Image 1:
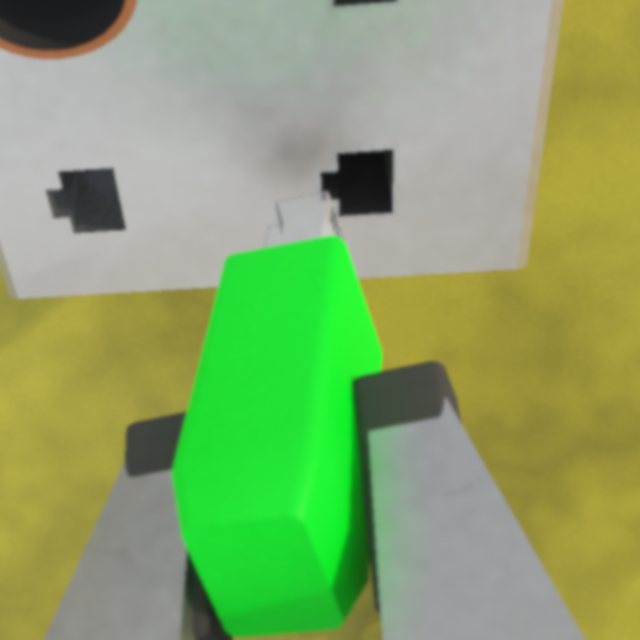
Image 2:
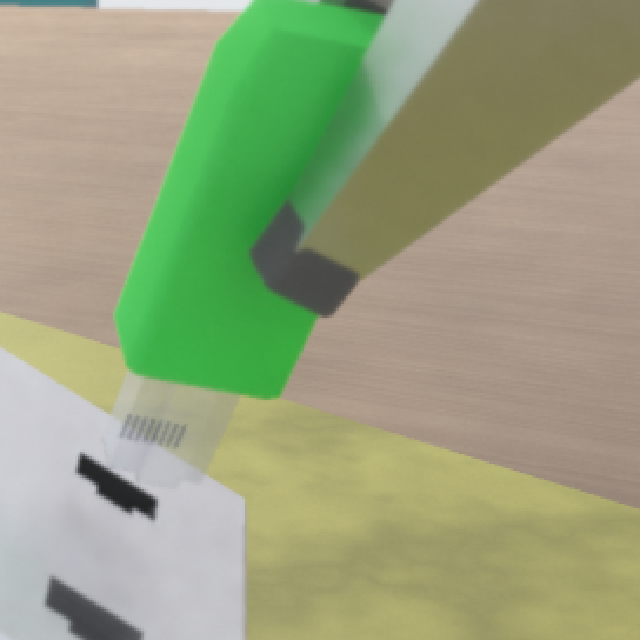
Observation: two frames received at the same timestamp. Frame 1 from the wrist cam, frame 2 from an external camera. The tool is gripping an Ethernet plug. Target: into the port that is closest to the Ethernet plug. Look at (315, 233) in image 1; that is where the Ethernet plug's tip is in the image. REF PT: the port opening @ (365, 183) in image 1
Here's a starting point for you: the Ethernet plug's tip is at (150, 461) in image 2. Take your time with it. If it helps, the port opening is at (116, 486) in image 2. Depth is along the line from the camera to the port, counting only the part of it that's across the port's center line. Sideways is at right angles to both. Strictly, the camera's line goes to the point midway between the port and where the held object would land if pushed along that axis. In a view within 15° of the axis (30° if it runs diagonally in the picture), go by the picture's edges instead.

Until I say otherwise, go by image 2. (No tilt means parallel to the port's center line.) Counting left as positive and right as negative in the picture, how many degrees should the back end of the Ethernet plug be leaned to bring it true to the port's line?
-13°
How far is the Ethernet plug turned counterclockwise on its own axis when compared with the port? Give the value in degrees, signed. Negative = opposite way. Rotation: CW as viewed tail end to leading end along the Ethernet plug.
15
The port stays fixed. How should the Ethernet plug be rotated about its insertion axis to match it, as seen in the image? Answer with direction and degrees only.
clockwise 15 degrees
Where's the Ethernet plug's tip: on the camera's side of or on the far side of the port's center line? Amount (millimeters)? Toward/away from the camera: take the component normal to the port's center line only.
camera's side, 6.8 mm
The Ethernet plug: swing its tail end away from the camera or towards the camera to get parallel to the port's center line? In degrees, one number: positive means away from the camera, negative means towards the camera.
11
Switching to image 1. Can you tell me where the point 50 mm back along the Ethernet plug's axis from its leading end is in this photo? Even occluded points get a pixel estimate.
(269, 538)
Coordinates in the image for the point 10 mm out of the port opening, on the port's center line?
(373, 242)
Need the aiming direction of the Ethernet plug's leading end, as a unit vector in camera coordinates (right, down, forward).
[0.18, -0.52, 0.84]
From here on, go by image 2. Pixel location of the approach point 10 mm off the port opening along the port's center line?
(163, 427)
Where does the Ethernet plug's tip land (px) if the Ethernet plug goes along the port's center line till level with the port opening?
(112, 508)
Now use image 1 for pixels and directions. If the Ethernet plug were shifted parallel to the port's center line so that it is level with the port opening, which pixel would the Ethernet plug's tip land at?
(311, 186)
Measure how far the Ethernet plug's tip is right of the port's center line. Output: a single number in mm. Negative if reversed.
-7.0
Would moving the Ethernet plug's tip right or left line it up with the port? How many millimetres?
right, 7.0 mm
